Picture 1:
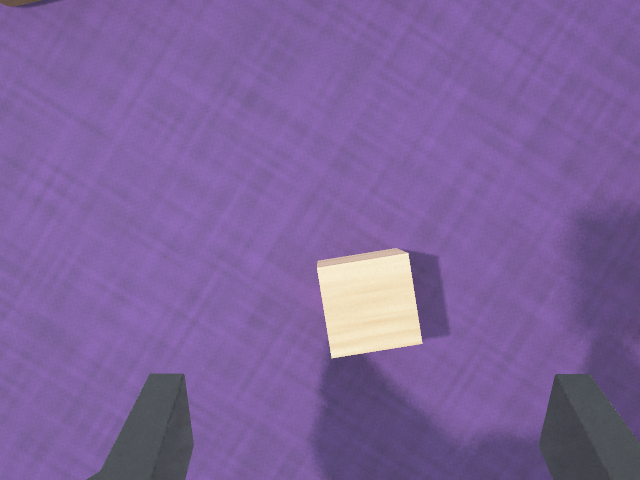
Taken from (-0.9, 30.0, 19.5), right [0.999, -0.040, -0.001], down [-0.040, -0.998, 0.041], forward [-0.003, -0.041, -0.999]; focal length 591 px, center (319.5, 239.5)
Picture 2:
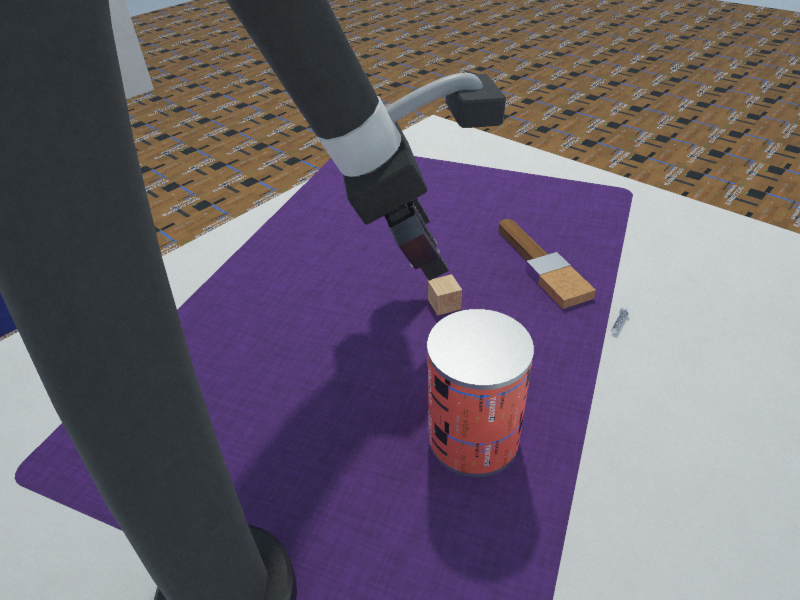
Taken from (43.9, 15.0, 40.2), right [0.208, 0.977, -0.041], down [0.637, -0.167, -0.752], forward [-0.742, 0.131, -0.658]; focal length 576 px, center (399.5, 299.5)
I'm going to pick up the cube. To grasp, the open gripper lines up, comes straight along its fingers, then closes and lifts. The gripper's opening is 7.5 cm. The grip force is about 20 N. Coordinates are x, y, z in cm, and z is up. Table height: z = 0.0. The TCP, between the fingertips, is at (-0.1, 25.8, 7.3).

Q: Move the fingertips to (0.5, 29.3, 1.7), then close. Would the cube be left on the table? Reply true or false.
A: false

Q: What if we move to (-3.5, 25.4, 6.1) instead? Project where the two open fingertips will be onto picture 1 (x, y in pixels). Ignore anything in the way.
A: (49, 421) and (375, 421)

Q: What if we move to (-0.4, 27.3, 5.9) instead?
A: (184, 327) and (506, 328)

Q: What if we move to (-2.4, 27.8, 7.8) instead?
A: (63, 325) and (437, 326)
